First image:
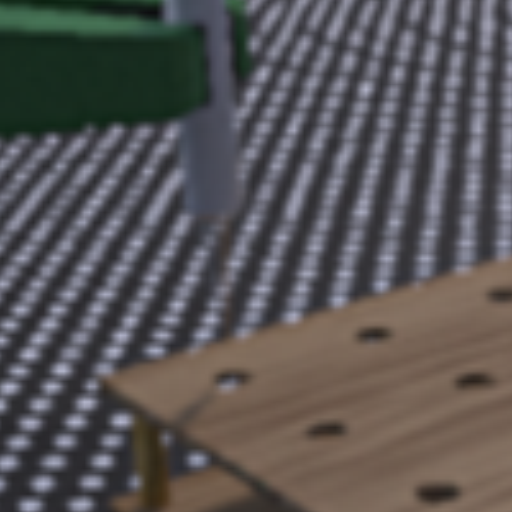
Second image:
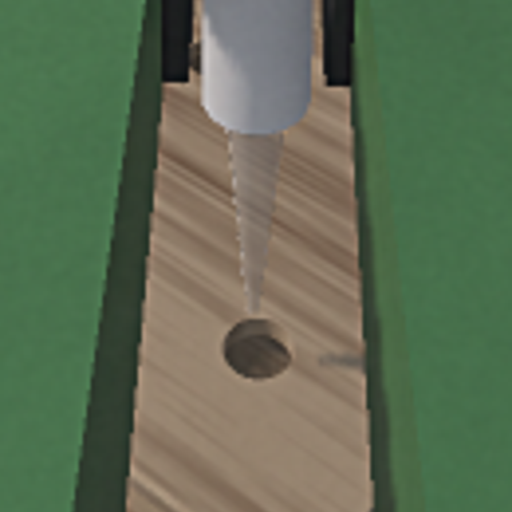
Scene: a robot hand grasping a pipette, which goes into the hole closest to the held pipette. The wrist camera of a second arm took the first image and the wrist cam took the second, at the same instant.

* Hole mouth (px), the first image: (232, 378)
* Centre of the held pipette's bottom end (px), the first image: (227, 345)
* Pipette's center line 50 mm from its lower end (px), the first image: (197, 26)
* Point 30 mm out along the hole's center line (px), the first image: (215, 192)
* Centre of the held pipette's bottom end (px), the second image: (252, 308)
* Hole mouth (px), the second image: (258, 348)
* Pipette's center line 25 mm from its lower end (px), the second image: (256, 69)
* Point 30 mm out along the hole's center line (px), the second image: (263, 65)
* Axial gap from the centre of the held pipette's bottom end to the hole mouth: 5.2 mm
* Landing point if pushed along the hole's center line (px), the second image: (252, 354)
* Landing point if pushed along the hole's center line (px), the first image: (229, 376)
